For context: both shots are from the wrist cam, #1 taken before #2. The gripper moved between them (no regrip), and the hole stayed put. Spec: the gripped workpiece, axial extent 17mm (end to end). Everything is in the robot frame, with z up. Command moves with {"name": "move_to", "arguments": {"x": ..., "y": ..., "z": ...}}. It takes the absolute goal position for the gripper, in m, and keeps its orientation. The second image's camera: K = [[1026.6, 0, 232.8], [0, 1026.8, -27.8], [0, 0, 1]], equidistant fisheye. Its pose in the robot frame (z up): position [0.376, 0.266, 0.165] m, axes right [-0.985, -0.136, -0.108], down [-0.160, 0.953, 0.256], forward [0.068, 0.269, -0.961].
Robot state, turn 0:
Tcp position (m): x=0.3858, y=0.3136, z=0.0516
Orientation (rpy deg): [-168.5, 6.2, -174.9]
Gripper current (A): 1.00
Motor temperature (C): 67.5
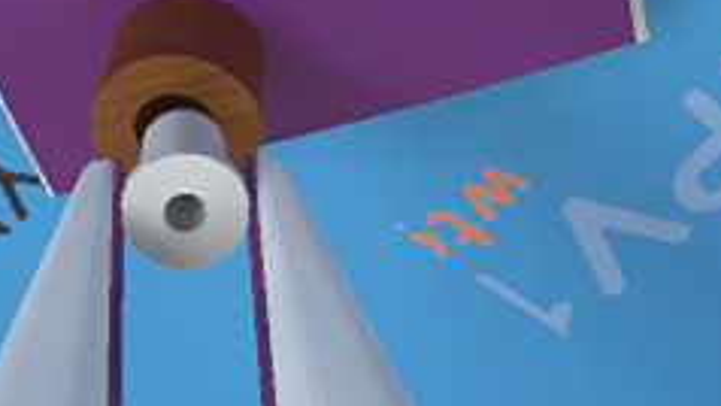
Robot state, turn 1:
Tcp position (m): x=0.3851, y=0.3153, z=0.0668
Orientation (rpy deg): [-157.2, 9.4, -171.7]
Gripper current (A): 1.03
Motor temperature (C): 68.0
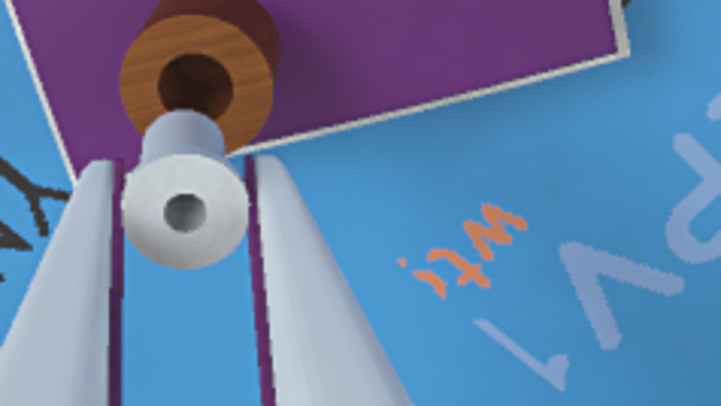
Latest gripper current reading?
1.03 A
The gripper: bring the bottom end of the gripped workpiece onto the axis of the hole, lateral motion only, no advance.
{"name": "move_to", "arguments": {"x": 0.3863, "y": 0.3149, "z": 0.0668}}
